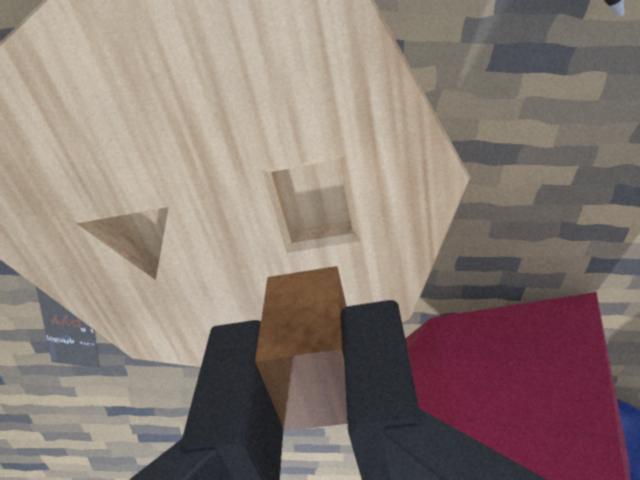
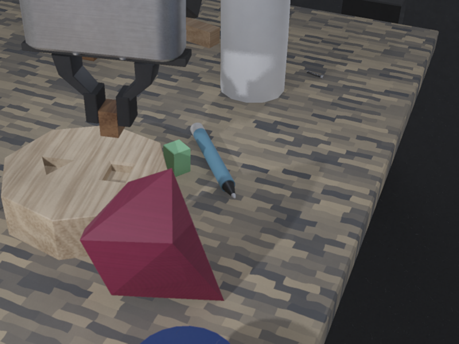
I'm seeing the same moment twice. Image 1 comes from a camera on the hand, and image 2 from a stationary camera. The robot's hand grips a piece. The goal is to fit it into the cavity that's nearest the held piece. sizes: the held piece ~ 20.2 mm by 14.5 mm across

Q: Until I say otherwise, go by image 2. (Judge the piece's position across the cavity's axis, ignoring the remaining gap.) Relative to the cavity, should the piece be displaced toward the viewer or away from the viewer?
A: Away from the viewer
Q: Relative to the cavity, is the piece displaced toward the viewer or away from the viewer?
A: Toward the viewer
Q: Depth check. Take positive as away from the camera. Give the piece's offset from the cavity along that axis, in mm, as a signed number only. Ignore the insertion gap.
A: -0.9
